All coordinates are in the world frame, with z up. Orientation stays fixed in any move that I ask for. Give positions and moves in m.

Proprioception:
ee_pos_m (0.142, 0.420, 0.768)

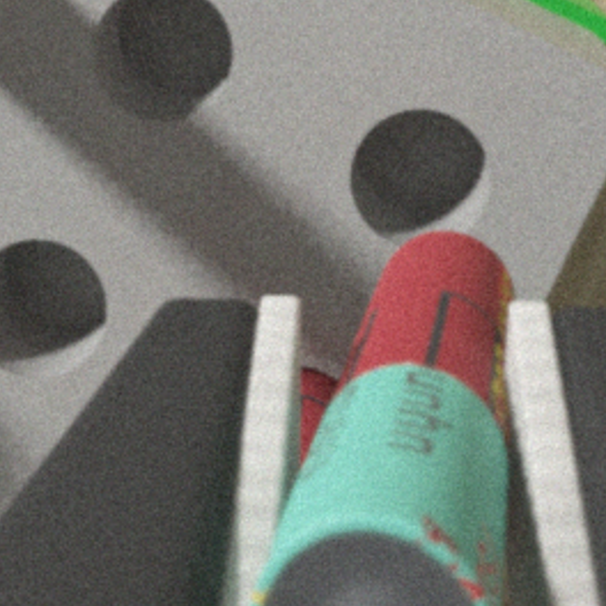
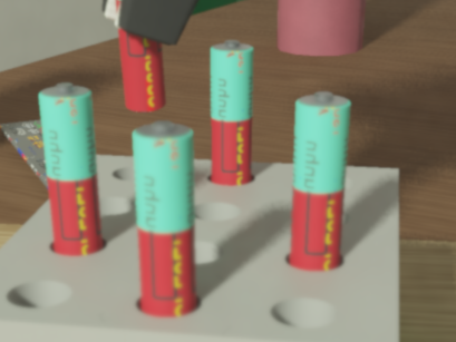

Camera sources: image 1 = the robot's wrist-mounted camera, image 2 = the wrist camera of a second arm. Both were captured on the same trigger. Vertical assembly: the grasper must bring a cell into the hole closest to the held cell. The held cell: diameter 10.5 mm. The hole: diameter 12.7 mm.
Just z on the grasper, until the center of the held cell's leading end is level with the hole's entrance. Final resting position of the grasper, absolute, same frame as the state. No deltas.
(0.142, 0.420, 0.751)
